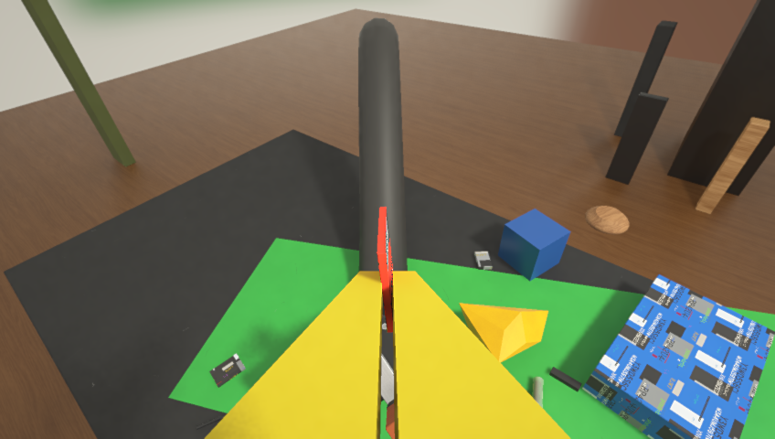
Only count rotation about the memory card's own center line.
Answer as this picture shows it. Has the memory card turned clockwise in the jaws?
No
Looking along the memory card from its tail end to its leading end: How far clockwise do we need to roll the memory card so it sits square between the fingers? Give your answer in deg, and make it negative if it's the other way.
6
